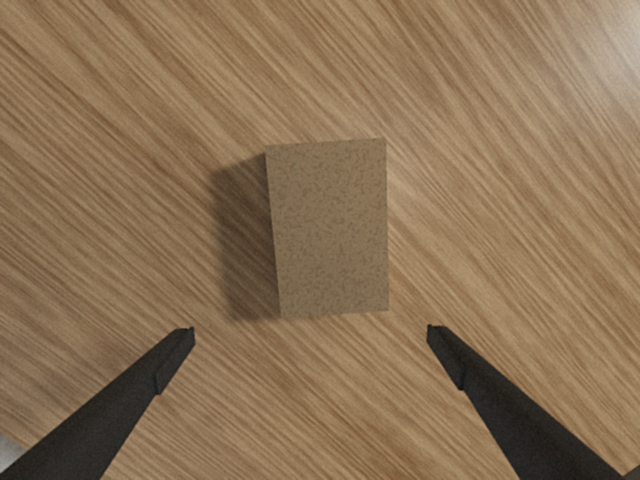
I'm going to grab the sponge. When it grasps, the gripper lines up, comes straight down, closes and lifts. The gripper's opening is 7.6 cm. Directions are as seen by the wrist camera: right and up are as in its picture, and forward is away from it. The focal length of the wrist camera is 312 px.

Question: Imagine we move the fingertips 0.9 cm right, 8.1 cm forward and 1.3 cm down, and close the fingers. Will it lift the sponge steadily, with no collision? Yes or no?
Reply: No
